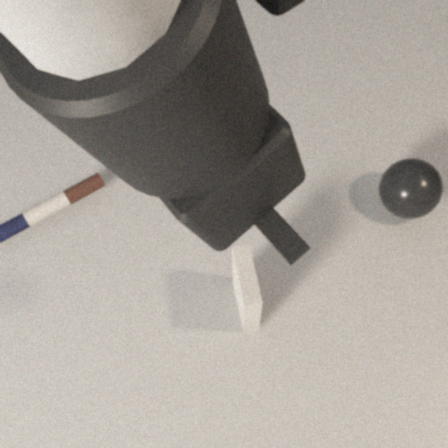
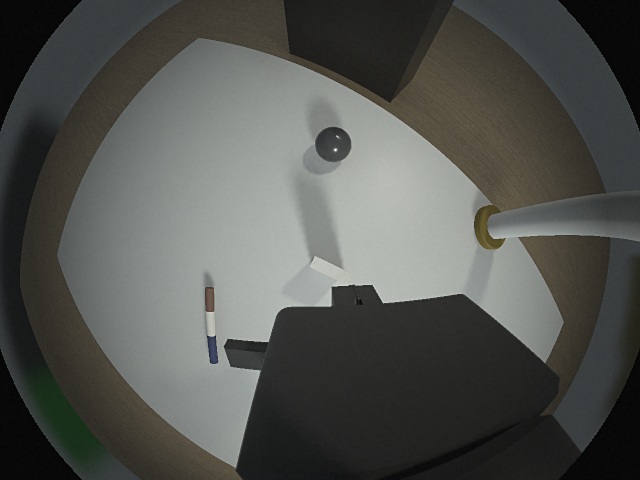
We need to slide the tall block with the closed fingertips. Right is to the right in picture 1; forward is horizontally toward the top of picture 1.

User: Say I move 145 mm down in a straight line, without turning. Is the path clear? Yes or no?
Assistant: No
